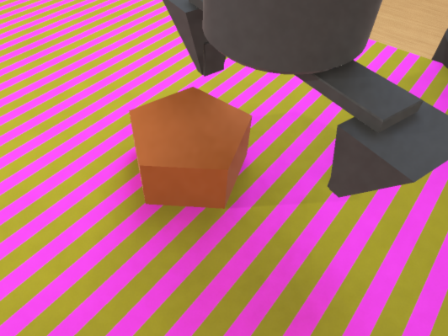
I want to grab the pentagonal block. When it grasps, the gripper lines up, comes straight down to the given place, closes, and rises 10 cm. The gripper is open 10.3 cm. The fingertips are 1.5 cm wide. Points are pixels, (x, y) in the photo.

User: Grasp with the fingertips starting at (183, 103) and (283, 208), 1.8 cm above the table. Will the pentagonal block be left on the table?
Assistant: No
